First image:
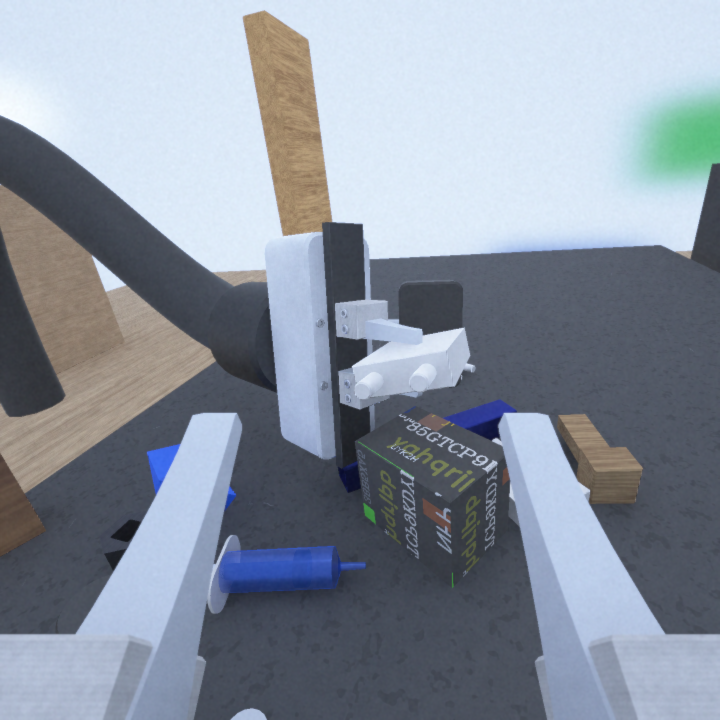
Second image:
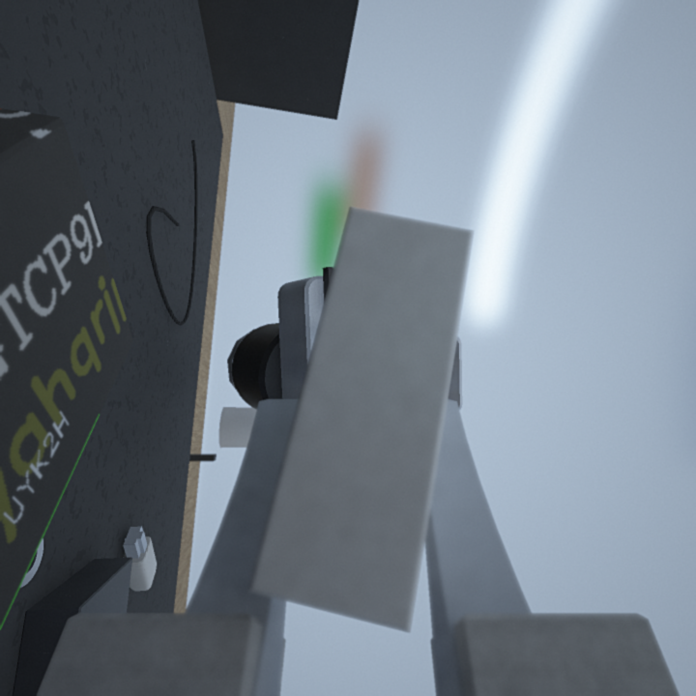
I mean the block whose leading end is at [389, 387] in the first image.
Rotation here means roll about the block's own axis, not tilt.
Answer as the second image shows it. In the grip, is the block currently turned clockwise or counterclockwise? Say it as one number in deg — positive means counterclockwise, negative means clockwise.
-13
